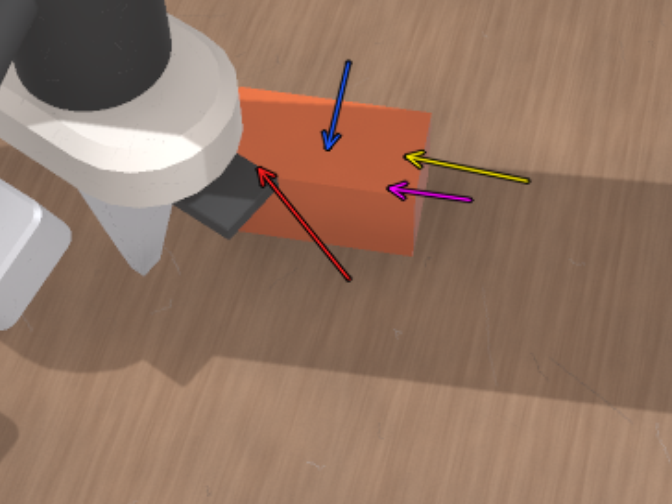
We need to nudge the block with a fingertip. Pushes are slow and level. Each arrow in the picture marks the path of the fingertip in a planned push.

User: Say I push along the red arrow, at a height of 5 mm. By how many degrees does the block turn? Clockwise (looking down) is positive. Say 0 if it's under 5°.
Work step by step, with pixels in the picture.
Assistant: The push goes from [348, 278] to [259, 169].
In the picture, it goes mostly up.
The center of mass is at [326, 171]. Projected to the push's height, it's at [327, 193].
The push's line passes left of the center of mass.
Pushing up, left of the center of mass, turns it clockwise.
Answer: 34
